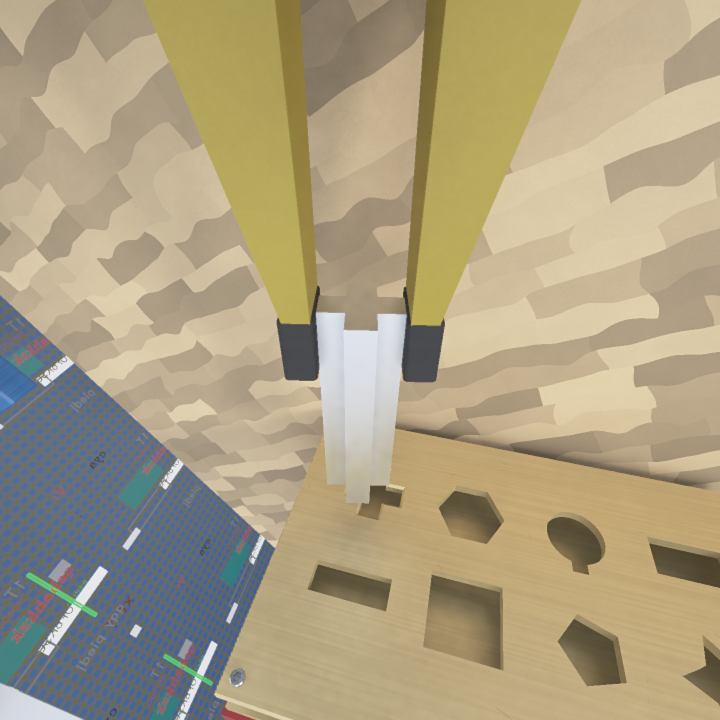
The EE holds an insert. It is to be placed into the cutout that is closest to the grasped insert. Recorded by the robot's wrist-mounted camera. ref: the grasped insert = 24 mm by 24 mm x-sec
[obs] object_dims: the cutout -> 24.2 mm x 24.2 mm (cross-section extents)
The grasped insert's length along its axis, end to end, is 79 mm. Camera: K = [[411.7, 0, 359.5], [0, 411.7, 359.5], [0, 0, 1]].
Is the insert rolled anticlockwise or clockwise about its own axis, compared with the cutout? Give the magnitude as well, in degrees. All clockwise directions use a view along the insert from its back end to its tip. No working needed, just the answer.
Anticlockwise, 13°
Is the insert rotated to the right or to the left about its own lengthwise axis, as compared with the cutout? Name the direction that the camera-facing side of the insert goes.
Right
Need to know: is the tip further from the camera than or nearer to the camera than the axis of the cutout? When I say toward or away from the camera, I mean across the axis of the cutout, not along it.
Nearer
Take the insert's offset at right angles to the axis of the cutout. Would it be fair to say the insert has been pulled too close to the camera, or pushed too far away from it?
pulled
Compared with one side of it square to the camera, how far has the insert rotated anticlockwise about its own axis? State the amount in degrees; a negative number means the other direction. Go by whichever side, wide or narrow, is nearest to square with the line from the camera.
0
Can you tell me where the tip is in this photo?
[358, 475]
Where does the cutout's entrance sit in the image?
[374, 491]
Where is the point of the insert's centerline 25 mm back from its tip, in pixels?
[359, 434]
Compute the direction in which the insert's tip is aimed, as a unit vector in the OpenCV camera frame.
[-0.01, 0.77, 0.64]
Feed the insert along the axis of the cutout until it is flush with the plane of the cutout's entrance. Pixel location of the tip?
[358, 506]
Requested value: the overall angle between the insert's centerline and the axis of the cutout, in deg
1°
